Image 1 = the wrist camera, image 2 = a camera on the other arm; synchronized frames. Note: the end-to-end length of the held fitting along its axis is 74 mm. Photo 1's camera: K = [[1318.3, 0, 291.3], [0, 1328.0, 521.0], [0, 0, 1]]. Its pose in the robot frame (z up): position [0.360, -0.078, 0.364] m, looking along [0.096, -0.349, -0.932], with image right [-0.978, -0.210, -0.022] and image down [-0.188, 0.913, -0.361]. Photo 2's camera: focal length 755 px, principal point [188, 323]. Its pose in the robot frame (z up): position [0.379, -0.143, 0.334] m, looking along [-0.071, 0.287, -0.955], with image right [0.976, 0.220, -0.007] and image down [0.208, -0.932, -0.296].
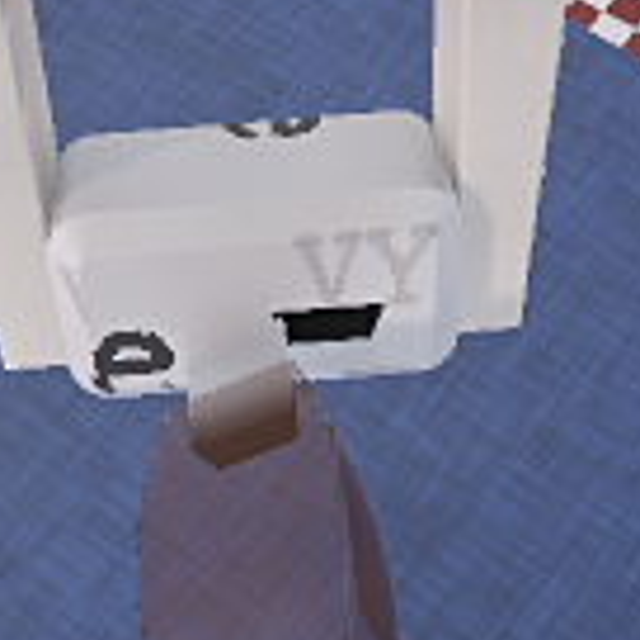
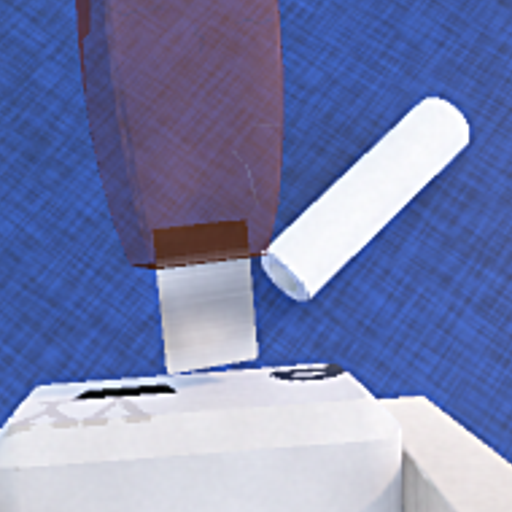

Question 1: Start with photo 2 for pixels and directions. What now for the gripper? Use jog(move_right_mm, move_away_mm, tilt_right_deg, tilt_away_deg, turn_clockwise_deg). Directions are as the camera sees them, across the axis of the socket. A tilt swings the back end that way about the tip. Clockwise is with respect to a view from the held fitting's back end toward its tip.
jog(-7.3, -0.1, 1, 0, 20)
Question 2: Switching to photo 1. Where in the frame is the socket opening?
[328, 324]
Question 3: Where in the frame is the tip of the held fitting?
[240, 348]
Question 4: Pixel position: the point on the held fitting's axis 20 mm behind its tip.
[258, 515]
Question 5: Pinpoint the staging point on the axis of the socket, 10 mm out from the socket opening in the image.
[340, 398]
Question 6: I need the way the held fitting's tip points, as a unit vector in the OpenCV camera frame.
[-0.09, -0.66, 0.74]
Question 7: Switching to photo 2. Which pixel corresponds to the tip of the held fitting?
[207, 364]
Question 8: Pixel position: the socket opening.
[125, 391]
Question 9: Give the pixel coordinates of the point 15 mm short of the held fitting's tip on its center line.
[191, 188]
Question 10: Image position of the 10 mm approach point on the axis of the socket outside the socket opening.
[115, 276]
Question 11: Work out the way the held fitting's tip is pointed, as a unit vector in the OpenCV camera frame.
[0.09, 0.98, 0.17]
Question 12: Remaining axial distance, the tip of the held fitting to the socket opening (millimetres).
1.8 mm
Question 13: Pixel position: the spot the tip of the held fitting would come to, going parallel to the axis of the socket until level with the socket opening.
[209, 384]
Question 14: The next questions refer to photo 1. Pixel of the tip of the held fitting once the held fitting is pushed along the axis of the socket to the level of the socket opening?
[239, 335]
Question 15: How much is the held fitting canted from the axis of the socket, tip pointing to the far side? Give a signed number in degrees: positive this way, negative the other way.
0
